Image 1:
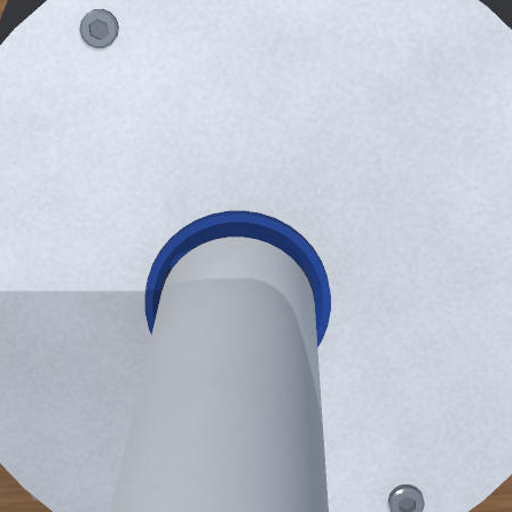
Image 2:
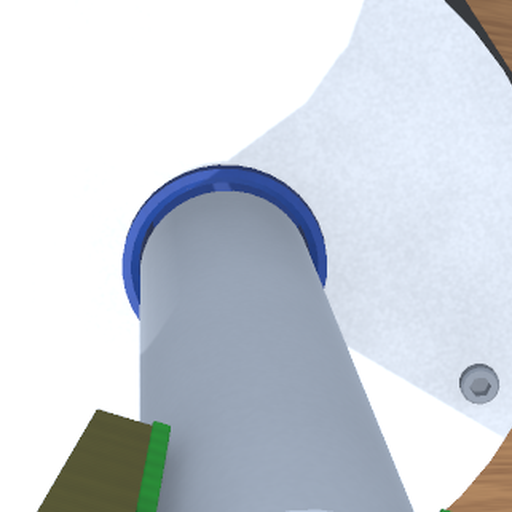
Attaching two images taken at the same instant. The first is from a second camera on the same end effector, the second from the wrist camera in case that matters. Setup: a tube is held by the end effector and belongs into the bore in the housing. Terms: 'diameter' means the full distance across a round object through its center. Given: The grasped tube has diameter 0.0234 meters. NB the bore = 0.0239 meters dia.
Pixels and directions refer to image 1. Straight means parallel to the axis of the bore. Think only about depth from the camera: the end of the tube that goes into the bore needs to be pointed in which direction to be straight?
Away from the camera
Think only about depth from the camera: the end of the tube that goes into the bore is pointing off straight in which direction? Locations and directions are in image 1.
Toward the camera
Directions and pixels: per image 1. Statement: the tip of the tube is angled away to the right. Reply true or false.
true
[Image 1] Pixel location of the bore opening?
(237, 304)
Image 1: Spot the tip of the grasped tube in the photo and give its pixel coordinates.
(237, 309)
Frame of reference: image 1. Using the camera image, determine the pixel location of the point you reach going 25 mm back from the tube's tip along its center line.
(230, 387)
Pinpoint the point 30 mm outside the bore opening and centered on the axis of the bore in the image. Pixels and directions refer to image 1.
(238, 383)
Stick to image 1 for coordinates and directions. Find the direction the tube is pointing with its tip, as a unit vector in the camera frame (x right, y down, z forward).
[0.06, -0.31, 0.95]
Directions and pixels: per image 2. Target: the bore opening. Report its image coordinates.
(224, 267)
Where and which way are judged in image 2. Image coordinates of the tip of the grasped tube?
(225, 273)
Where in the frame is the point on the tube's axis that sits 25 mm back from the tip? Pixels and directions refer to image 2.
(238, 340)
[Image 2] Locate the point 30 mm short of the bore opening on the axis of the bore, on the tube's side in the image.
(222, 358)
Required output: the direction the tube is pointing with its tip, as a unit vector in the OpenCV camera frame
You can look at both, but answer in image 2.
[-0.11, -0.14, 0.98]
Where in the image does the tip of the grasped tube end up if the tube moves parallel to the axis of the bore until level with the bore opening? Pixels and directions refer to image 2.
(225, 267)
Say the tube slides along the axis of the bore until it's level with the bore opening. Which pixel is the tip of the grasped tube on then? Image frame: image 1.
(237, 304)
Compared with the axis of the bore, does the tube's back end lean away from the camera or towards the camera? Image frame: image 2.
towards
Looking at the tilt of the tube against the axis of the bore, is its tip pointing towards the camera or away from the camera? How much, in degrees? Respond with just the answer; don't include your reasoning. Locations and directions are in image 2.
2° away
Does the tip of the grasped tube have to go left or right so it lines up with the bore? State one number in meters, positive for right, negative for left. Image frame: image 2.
0.000
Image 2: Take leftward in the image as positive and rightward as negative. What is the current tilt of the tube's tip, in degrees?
4°
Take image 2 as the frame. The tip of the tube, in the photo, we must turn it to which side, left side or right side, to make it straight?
right
